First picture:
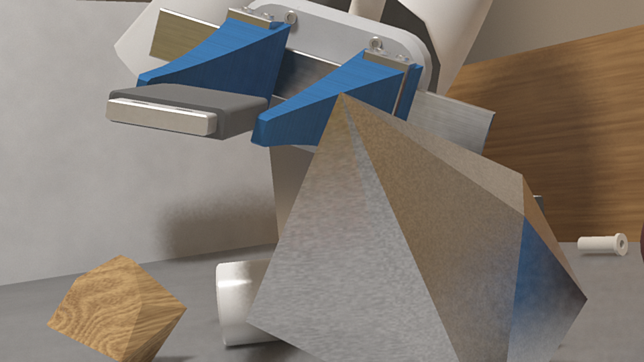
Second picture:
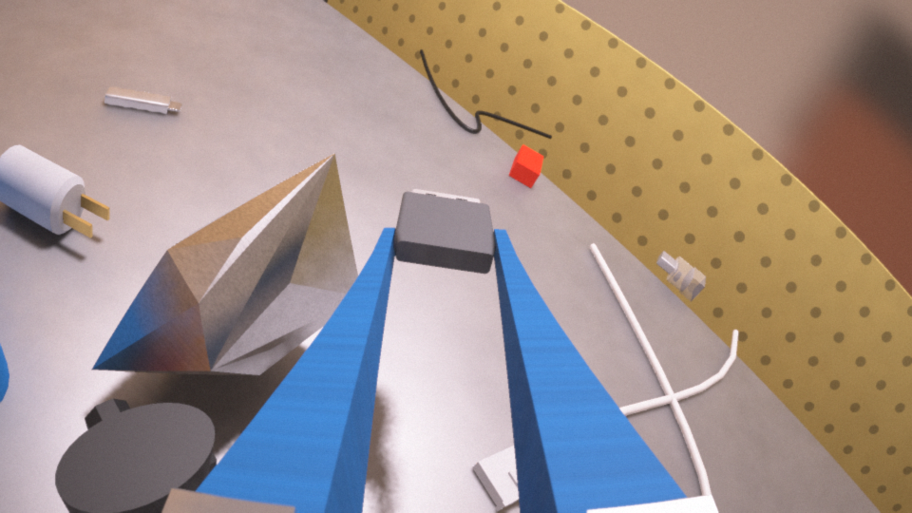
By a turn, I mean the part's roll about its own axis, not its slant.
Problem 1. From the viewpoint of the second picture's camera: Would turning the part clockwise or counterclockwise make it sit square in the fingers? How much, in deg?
counterclockwise, 9 degrees

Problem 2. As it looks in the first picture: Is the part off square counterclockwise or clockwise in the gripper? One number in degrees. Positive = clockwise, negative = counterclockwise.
-9
